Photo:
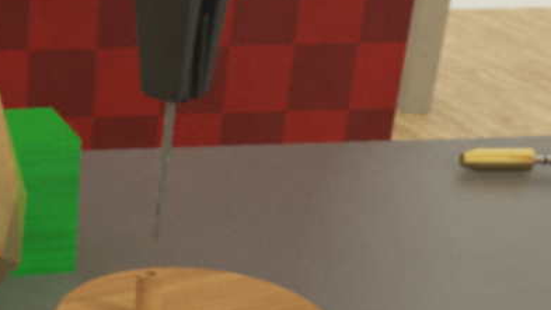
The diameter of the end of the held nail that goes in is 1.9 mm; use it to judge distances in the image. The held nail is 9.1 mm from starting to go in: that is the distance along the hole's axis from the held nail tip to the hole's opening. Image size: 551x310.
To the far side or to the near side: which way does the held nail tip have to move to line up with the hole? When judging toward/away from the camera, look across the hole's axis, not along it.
far side
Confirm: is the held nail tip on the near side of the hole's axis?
yes
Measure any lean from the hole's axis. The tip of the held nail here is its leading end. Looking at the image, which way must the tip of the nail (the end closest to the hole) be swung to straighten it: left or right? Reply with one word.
right
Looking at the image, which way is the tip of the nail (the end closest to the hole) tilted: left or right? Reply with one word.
left
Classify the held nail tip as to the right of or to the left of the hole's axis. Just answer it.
right
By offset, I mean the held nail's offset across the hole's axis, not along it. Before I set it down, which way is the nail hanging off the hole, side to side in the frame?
Right
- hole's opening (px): [150, 273]
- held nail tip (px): [156, 244]
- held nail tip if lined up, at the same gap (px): [152, 238]
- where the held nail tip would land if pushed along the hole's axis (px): [153, 280]
